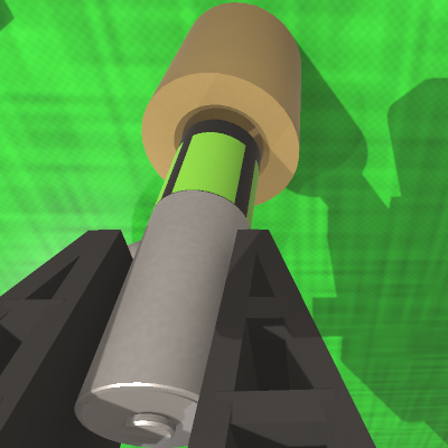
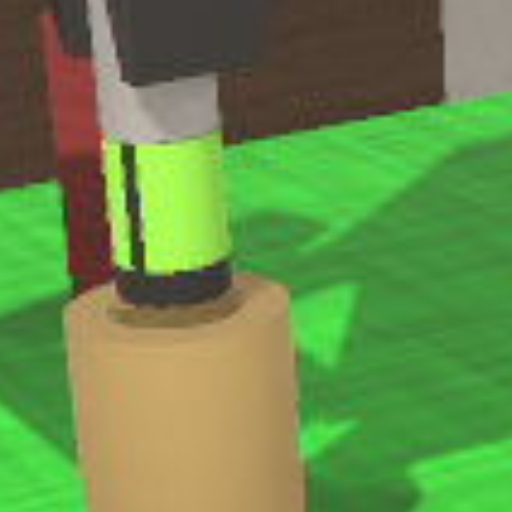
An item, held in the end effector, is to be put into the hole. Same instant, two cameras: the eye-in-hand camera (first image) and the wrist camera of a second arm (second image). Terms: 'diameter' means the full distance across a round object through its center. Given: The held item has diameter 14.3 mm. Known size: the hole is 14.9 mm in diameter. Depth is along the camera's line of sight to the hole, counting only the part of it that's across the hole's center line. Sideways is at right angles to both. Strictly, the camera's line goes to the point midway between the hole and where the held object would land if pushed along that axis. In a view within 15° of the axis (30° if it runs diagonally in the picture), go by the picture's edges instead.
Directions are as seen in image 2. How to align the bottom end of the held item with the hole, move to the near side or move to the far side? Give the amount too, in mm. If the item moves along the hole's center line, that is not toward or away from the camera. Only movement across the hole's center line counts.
0 mm
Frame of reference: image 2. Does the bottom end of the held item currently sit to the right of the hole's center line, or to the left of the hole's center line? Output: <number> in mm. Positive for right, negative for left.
0
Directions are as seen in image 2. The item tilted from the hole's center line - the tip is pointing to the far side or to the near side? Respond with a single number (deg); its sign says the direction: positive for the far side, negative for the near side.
0
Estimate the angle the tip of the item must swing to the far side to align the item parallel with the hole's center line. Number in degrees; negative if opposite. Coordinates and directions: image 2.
0
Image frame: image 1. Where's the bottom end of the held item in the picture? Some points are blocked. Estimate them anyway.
(221, 154)
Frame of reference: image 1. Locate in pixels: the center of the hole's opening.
(222, 148)
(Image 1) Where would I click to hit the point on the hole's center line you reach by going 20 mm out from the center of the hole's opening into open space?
(204, 218)
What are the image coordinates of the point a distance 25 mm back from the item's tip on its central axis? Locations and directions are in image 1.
(196, 250)
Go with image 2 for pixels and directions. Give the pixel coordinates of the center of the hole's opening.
(176, 306)
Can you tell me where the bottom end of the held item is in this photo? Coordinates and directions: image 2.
(174, 290)
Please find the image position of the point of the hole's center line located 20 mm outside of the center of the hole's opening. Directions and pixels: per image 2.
(162, 148)
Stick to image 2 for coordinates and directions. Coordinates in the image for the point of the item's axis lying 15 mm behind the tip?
(164, 172)
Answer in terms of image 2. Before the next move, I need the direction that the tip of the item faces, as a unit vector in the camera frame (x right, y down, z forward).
[0.08, 0.90, 0.42]
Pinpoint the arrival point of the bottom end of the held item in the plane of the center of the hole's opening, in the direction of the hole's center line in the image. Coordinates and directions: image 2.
(176, 306)
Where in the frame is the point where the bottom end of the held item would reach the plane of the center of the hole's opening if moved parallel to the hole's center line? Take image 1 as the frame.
(222, 148)
